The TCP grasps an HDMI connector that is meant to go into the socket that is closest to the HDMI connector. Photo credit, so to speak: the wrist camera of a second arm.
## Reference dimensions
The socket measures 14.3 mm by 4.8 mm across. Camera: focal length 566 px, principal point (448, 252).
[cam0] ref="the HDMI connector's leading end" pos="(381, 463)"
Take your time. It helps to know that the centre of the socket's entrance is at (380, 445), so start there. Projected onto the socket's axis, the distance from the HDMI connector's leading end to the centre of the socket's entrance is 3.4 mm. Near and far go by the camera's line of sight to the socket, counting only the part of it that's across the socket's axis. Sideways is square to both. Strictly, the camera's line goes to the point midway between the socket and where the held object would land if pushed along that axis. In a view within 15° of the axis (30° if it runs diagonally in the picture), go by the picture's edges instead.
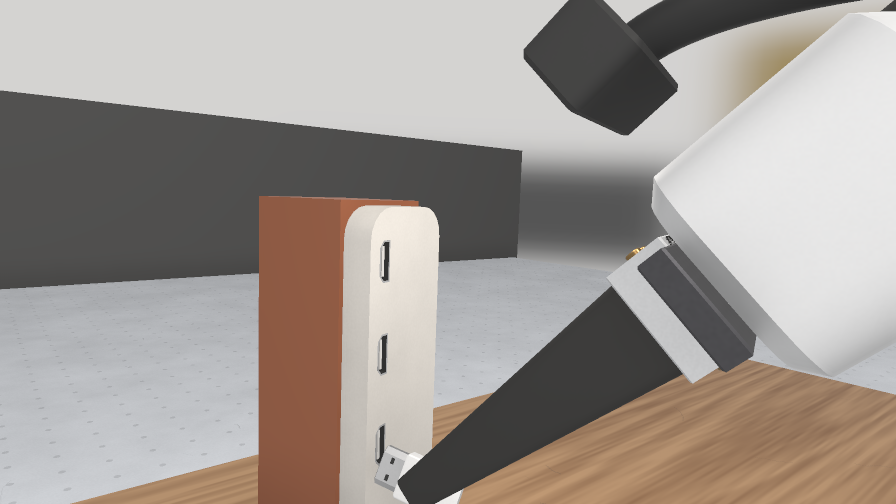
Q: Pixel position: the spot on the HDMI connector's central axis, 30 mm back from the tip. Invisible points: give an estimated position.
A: (455, 498)

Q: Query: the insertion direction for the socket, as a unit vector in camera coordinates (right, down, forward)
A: [-0.86, -0.08, 0.50]

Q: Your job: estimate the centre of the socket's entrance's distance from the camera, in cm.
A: 22.7 cm

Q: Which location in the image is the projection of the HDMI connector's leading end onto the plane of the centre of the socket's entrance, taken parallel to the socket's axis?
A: (374, 461)

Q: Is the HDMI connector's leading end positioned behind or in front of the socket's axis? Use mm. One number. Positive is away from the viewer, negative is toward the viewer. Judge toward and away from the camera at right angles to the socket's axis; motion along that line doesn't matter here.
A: -1

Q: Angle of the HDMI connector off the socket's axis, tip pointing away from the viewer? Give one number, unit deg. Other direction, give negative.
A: -16

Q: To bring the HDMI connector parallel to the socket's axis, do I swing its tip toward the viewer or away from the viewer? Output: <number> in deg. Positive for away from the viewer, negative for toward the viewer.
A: 16

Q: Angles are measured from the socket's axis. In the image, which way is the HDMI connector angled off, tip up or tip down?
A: Tip up

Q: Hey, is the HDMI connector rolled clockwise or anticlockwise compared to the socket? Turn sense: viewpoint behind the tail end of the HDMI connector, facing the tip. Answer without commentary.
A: clockwise

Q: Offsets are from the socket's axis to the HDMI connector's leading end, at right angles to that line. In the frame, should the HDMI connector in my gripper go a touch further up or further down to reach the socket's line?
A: up

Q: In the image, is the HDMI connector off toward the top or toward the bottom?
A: Bottom

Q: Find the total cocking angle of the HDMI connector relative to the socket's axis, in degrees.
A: 17°
